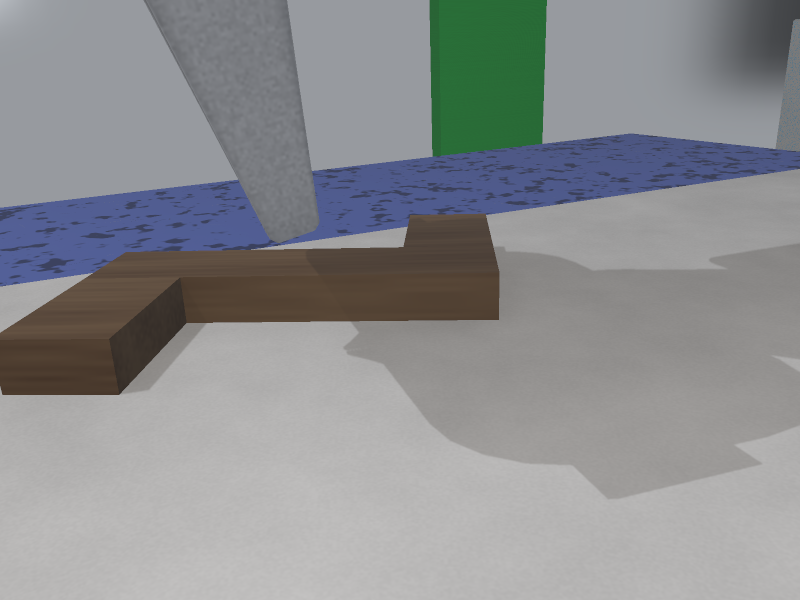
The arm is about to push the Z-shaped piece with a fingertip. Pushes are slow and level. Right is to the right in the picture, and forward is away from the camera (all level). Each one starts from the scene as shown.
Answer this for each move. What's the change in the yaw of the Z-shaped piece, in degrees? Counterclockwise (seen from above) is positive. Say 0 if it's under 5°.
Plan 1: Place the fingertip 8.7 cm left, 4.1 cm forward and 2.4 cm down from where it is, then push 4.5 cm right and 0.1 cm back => 0
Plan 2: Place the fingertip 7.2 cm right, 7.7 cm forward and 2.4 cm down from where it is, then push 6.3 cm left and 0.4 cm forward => 23
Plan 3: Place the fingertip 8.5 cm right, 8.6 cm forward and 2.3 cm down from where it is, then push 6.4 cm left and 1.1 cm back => 14
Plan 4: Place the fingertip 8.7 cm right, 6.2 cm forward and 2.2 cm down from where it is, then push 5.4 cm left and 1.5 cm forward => 14
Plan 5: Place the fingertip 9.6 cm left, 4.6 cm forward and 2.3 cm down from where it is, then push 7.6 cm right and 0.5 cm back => 0
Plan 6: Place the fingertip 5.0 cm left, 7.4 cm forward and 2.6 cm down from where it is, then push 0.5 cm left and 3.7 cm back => 17
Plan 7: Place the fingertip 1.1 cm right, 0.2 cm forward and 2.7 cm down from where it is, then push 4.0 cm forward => 18
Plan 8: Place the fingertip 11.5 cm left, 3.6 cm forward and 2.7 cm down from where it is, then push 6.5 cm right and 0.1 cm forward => 0
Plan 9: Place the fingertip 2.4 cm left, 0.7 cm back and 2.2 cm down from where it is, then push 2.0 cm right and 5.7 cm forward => 0
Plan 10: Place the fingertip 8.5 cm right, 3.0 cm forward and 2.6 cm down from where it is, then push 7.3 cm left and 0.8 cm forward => 0
